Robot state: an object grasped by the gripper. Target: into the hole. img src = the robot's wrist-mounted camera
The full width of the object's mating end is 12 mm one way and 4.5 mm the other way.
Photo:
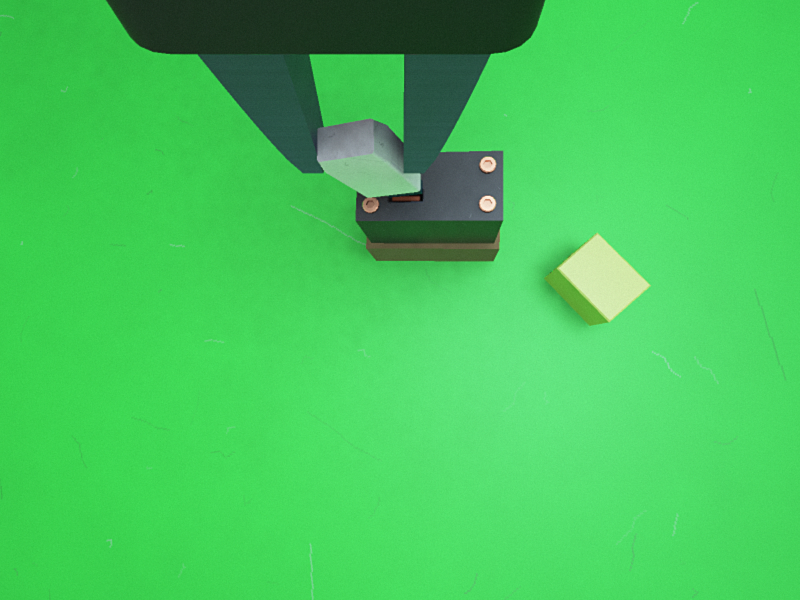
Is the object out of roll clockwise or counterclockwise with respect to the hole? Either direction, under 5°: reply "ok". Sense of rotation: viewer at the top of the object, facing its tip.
ok
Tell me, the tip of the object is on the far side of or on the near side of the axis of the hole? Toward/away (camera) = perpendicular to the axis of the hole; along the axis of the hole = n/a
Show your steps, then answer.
Tip at (405, 189), hole at (405, 195)
Gap along the axis ≈ 7.6 mm
Pushed straight in, it lands at (407, 197)
Its miss has a component of 2.2 px to the near side
Scale that way ≈ 2.72 px/mm
Offset = 2.2 / 2.72 = 0.8 mm
Answer: Near side
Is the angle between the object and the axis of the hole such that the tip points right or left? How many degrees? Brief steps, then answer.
Tip at (405, 189)
30 mm back along its center line: (369, 160)
If it were straight, that would be at (394, 148)
The difference has a component of 27.4 px left
At about 3.71 px/mm, that's 27.4 / 3.71 = 7.4 mm
Its top leans asin(7.4 / 30) = 14° that way, so its tip points right
Answer: Right, 14°
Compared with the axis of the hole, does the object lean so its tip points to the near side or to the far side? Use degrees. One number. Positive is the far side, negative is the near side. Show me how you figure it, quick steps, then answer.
Tip at (405, 189)
30 mm back along its center line: (369, 160)
If it were straight, that would be at (394, 148)
The difference has a component of 2.0 px to the near side
At about 3.5 px/mm, that's 2.0 / 3.5 = 0.6 mm
Its top leans asin(0.6 / 30) = 1° that way, so its tip points to the far side
Answer: 1
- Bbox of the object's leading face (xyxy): [388, 180, 422, 197]
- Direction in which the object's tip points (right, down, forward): [0.34, 0.03, 0.94]
